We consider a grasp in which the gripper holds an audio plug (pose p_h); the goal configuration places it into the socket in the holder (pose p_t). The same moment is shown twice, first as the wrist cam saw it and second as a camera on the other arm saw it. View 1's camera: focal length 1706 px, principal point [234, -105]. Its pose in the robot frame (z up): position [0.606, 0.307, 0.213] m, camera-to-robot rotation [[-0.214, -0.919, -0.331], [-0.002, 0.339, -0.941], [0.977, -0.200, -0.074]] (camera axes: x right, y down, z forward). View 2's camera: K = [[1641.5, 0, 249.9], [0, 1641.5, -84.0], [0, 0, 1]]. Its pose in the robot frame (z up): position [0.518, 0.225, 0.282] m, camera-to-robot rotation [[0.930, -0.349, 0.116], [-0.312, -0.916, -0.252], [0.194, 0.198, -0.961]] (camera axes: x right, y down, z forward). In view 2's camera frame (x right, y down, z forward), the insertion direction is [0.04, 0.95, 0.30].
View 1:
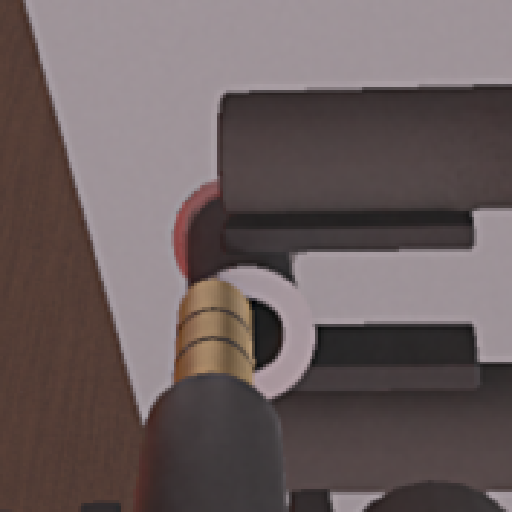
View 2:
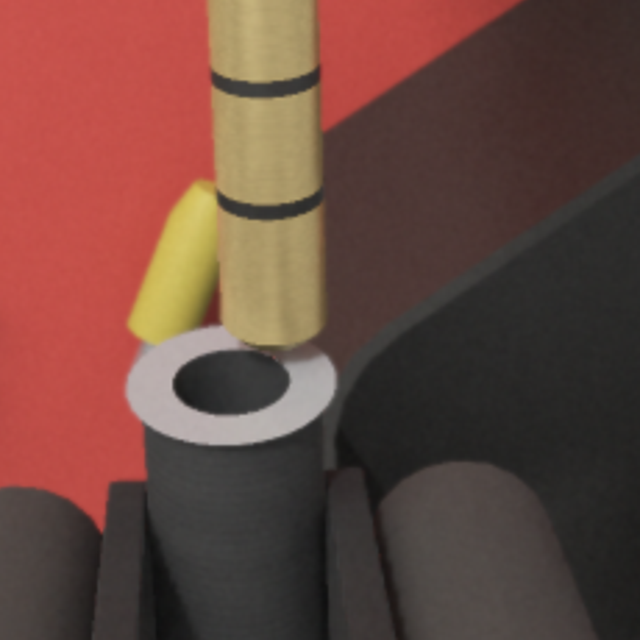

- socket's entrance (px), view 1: [246, 335]
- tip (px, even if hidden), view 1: [214, 311]
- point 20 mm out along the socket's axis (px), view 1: [255, 417]
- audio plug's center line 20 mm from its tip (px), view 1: [212, 391]
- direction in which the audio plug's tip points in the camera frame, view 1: [-0.01, -0.06, 1.00]
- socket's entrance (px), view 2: [231, 382]
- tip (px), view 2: [274, 331]
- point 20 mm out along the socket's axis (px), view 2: [216, 68]
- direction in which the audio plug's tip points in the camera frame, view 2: [0.04, 0.96, 0.28]
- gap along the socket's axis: 1.5 mm
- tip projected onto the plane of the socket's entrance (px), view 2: [275, 353]
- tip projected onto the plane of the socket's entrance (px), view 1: [213, 306]
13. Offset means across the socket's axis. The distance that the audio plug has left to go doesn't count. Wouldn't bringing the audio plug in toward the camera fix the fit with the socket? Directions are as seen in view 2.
Yes
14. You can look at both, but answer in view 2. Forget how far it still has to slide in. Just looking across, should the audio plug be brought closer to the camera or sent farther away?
closer
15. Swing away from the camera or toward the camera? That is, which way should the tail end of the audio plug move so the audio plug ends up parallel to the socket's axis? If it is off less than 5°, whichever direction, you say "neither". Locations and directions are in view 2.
neither
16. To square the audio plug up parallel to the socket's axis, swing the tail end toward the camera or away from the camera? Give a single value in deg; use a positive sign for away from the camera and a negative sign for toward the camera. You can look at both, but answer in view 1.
0
